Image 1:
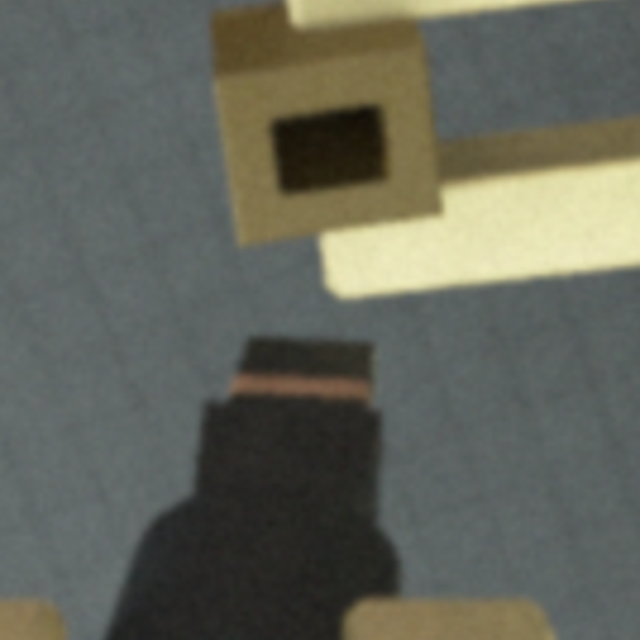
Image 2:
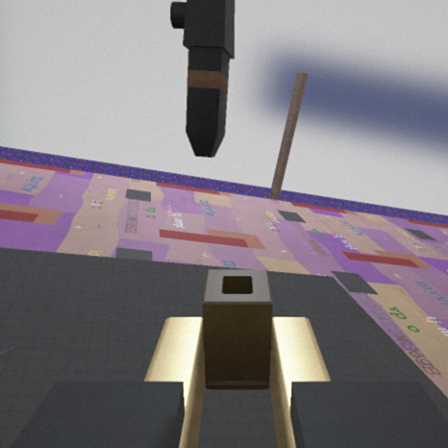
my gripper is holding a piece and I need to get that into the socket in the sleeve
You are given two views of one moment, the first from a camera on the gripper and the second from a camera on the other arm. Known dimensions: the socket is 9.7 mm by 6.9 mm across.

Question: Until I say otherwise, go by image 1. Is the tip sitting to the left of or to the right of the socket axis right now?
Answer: left
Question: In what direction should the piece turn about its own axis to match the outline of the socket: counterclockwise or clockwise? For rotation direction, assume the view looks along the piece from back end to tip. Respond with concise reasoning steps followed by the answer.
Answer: Across its tip, its midline runs from [283, 358] to [346, 361]
Matched to the socket, that would run from [283, 362] to [346, 356]
So it's rolled about 9° clockwise
=> counterclockwise
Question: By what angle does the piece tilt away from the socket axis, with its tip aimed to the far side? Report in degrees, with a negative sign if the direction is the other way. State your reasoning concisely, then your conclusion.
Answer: Tip at [314, 359]
30 mm back along its center line: [277, 527]
If it were straight, that would be at [342, 553]
The difference has a component of 33.6 px to the near side
At about 14.51 px/mm, that's 33.6 / 14.51 = 2.3 mm
Its back end leans asin(2.3 / 30) = 4° that way, so its tip points to the far side
=> 4
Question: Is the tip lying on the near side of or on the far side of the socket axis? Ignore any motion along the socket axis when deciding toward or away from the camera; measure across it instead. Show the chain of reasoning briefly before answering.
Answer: Image 1: tip at [314, 359], socket at [331, 149]
Image 2: tip at [205, 156], socket at [237, 284]
Let g be the gap along the axis, d the offset away from image 1's camera, and s the offset to the right in image 1
s ≈ -4.1 mm
In image 1 it looks 14.7 mm out along the axis: 0.31 g + 0.95 d + 0.03 s = 14.7
In image 2 it looks 26.7 mm out along the axis: 0.9 g - 0.01 d - 0.43 s = 26.7
Solving: g = 27.8 mm, d = 6.5 mm
=> far side
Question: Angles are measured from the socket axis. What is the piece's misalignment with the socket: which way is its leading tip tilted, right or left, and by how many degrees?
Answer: Right, 7 degrees
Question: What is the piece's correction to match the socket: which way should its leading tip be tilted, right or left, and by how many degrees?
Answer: Left, 7 degrees
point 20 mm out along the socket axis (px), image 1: [348, 230]
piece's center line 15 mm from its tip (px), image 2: [208, 77]
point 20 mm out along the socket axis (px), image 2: [237, 197]
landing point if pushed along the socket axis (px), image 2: [208, 277]
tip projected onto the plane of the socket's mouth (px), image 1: [296, 232]
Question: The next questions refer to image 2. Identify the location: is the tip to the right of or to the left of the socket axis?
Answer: left
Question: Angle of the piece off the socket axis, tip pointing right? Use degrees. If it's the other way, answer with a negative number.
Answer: -4
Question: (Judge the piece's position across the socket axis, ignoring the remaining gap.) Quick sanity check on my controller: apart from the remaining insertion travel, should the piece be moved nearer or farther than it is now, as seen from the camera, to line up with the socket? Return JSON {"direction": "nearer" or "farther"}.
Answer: {"direction": "nearer"}
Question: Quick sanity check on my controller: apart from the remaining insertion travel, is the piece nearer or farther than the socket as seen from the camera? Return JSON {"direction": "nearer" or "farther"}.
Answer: {"direction": "farther"}
